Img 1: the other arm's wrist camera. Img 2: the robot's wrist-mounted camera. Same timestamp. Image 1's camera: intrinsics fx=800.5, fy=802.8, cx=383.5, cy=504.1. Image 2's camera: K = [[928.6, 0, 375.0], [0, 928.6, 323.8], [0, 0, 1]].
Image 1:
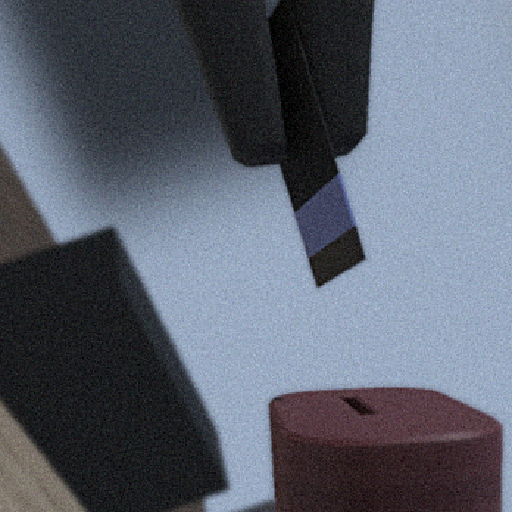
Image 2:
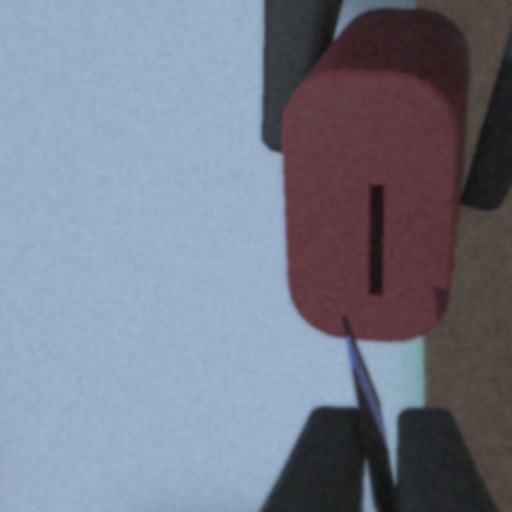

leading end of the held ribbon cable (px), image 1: x=340, y=275
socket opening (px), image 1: x=357, y=403
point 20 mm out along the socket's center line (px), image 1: x=351, y=227
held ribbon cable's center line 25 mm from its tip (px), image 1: x=277, y=70
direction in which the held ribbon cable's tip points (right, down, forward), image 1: [0.29, 0.94, 0.16]
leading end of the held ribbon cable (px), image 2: x=361, y=359
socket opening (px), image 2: x=376, y=242
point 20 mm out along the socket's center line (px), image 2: x=355, y=311
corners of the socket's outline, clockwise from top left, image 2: x=370, y=185, x=384, y=186, x=382, y=296, x=369, y=295
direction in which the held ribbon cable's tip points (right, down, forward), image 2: [-0.12, -0.60, 0.79]
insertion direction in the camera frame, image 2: [0.12, -0.47, 0.87]
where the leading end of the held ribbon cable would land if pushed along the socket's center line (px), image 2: x=376, y=304
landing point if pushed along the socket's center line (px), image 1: x=344, y=393
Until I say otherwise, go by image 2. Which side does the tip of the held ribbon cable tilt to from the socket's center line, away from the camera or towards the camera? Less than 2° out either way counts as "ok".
towards
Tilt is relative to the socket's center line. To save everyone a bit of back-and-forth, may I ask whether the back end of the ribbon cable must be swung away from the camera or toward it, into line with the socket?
Toward
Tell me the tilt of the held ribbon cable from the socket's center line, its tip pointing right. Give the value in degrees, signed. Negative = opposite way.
-16
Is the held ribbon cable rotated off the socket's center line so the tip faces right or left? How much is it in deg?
left, 16°
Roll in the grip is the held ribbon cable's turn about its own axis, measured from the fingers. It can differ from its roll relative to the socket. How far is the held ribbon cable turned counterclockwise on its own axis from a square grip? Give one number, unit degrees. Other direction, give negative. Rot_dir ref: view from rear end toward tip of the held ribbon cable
17
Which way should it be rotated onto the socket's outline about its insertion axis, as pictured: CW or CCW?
CW
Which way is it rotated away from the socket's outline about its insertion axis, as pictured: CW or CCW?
CCW
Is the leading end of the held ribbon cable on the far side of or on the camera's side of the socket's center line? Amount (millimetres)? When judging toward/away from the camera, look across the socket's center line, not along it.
far side, 9.1 mm
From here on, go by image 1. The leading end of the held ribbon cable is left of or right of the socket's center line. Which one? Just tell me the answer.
left
